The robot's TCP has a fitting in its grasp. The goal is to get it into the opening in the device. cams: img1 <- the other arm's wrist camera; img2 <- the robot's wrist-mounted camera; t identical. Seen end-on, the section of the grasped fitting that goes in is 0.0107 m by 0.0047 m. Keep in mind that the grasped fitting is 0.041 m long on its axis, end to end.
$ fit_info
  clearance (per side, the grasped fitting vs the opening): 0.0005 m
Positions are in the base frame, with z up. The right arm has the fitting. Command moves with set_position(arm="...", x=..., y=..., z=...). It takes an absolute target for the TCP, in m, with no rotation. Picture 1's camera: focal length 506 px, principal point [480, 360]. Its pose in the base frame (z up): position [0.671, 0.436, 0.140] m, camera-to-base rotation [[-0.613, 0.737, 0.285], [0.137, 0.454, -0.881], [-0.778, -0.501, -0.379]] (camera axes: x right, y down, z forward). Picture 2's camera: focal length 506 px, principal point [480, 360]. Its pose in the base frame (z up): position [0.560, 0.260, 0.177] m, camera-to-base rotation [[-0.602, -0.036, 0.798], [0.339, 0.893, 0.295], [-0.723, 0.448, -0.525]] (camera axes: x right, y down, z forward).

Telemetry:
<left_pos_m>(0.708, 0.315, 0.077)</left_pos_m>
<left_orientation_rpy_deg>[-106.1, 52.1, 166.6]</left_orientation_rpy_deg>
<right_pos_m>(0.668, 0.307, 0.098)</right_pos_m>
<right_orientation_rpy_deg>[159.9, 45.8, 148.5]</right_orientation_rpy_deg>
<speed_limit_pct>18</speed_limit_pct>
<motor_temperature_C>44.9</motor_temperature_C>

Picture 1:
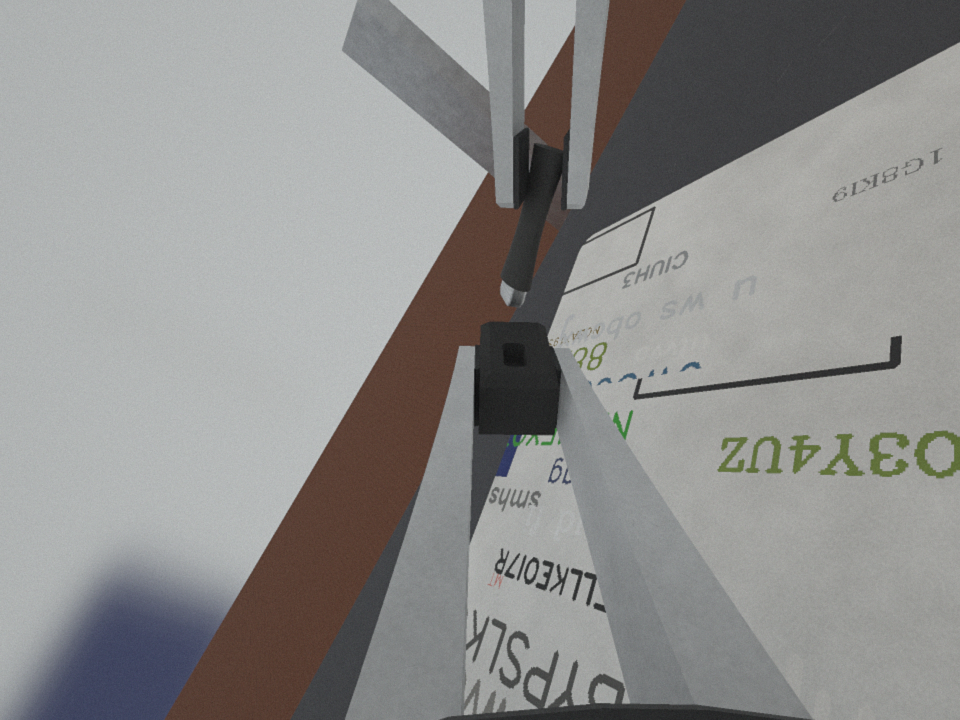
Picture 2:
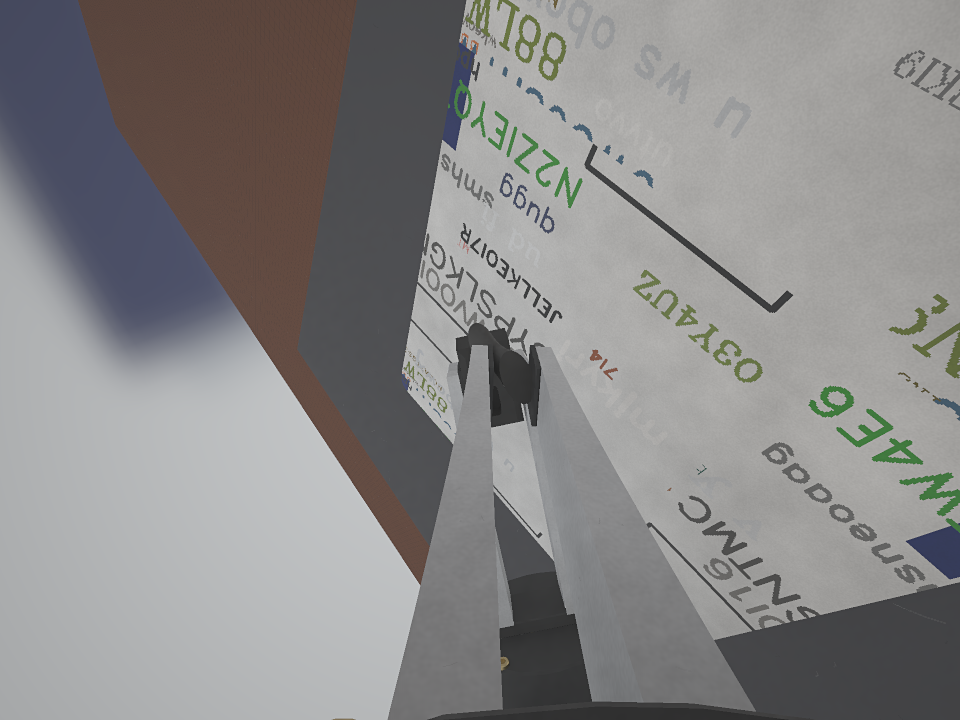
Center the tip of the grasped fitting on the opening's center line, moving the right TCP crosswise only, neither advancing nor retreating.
set_position(arm="right", x=0.671, y=0.331, z=0.100)
